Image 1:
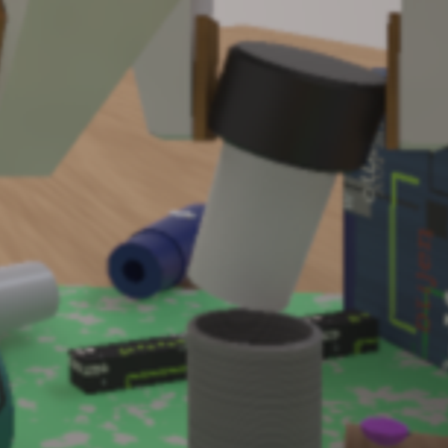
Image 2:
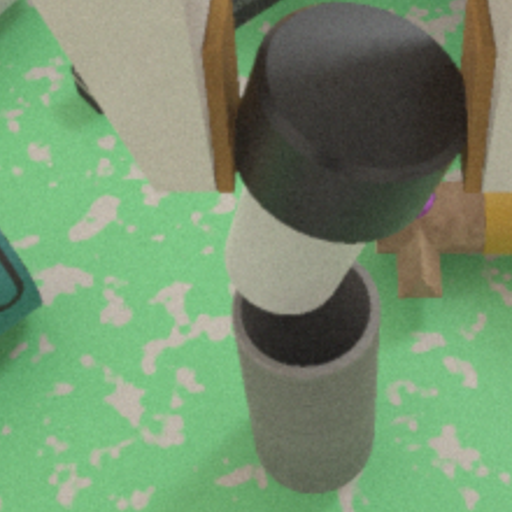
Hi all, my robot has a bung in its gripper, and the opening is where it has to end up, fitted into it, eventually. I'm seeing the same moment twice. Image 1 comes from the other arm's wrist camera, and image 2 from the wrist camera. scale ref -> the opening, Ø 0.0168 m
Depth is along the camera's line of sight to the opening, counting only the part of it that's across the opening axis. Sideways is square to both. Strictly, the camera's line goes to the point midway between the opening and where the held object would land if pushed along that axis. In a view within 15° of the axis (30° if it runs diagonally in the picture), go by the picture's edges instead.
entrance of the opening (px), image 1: (253, 326)
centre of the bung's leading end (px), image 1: (237, 287)
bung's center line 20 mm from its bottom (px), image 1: (275, 169)
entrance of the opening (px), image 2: (305, 306)
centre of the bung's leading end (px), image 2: (283, 259)
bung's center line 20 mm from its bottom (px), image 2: (323, 174)
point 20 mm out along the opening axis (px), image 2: (300, 221)
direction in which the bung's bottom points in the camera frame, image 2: [-0.28, 0.58, 0.76]
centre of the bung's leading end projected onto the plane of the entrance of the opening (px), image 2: (285, 278)
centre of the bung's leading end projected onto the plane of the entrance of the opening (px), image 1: (237, 316)

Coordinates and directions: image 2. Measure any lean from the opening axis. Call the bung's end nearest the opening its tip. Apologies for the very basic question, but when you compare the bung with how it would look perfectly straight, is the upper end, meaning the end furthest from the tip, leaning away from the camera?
No

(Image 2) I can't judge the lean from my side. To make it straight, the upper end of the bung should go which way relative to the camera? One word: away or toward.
away

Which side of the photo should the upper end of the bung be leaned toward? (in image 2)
The left.

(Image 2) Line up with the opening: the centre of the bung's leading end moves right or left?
right

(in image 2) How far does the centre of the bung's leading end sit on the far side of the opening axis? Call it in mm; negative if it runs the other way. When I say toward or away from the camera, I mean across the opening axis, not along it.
4.4

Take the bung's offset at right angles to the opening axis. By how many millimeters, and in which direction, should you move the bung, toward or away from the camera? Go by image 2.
4.4 mm toward the camera
